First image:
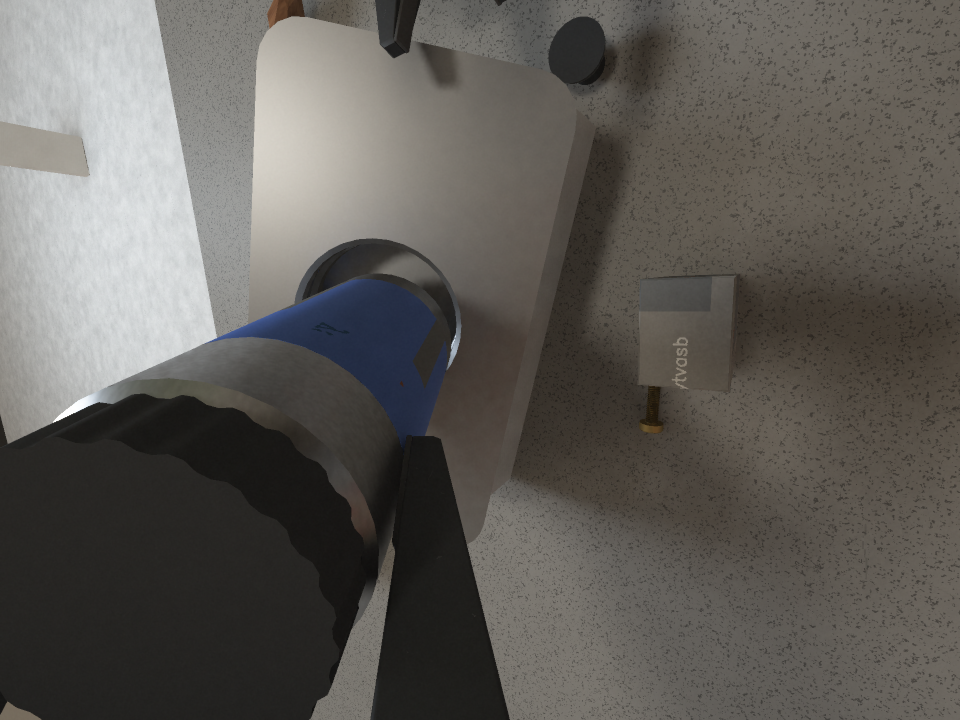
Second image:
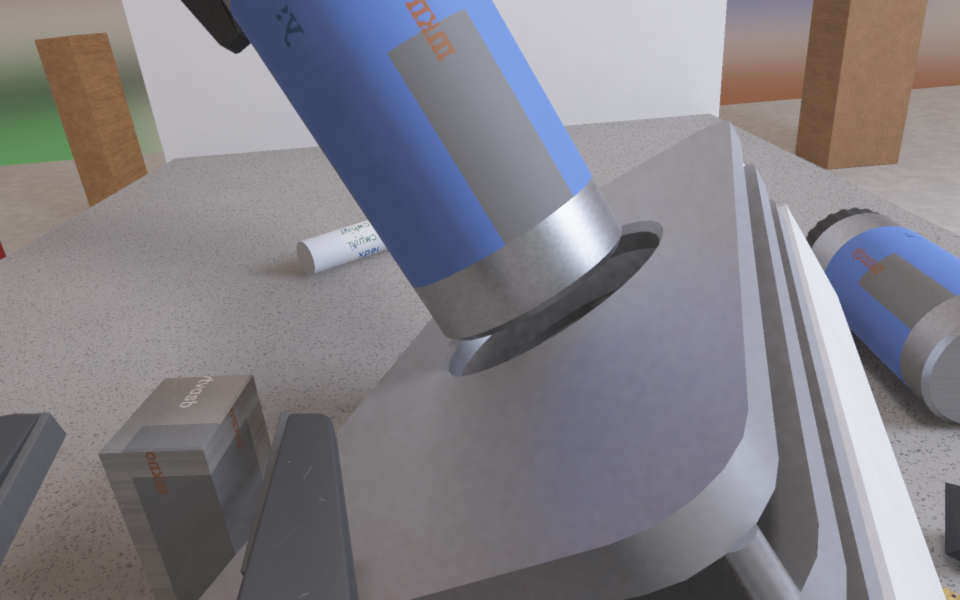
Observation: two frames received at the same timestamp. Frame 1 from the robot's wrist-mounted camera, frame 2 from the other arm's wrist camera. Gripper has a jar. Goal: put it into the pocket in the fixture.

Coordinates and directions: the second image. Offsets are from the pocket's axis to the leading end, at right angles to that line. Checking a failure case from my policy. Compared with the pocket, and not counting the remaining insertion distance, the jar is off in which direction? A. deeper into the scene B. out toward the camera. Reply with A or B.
A
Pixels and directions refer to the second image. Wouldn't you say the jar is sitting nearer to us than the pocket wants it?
No
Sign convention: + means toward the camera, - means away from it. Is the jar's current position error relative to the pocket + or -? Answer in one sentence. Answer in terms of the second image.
The error is -.
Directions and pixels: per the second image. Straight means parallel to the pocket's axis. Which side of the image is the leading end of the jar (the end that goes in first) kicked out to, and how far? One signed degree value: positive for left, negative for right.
2°
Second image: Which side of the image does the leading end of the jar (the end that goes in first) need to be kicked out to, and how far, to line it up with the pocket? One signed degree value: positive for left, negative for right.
-2°
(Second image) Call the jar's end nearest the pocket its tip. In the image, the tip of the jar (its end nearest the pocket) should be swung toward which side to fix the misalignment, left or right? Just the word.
right
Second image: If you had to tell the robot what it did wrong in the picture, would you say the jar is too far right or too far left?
I'd say it's too far left.
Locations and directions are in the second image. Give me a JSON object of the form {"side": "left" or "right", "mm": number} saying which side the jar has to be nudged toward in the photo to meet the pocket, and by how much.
{"side": "right", "mm": 1.0}
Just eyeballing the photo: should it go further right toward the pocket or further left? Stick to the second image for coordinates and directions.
It should go further right.
